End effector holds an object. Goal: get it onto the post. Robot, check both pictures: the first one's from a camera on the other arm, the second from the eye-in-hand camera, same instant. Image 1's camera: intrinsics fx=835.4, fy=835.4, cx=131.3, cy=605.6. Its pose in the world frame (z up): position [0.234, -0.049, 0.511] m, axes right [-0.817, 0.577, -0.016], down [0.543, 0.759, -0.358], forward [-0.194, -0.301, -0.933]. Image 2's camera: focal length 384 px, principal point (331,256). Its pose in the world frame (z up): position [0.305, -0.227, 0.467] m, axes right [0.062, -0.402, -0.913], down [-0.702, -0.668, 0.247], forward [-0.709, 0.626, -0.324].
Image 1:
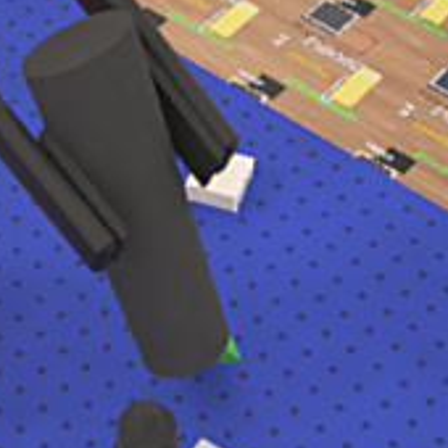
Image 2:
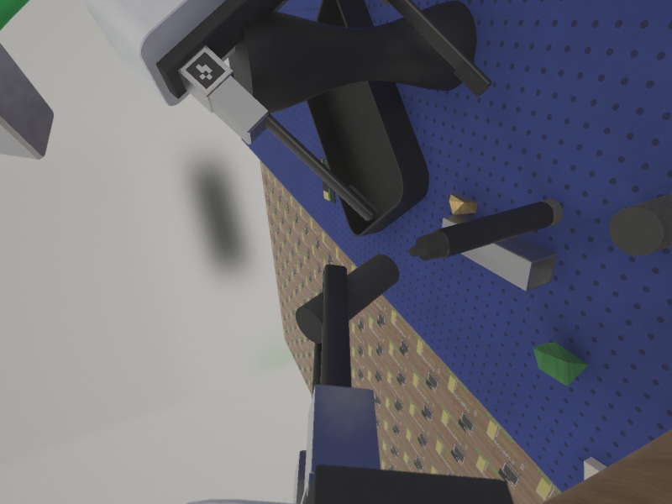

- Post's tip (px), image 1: (146,407)
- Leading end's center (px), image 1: (186,348)
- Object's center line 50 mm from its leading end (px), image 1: (81,59)
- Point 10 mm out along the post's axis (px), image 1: (146,375)
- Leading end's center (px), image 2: (385,269)
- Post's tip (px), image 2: (411,252)
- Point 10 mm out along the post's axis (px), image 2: (393,257)
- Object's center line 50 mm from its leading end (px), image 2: (313,322)
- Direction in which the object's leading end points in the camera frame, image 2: [0.66, -0.41, 0.63]
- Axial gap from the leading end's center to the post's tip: 12 mm
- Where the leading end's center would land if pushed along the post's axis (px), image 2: (406,262)
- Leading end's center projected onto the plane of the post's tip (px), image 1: (183,389)
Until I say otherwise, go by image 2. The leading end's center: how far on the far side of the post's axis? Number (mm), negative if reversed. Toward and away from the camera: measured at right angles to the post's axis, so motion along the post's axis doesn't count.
7
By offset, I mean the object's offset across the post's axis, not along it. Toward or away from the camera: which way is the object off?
Away from the camera
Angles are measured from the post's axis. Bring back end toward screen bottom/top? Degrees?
Toward screen top, 14°
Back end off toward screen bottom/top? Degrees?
Toward screen bottom, 14°
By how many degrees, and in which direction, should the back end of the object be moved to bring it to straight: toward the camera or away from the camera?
20°, away from the camera
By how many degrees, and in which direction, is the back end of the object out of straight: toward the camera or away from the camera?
20°, toward the camera
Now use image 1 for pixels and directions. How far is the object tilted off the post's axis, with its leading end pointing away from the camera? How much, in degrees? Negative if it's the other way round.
-15
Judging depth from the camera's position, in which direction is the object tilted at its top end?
Away from the camera's position
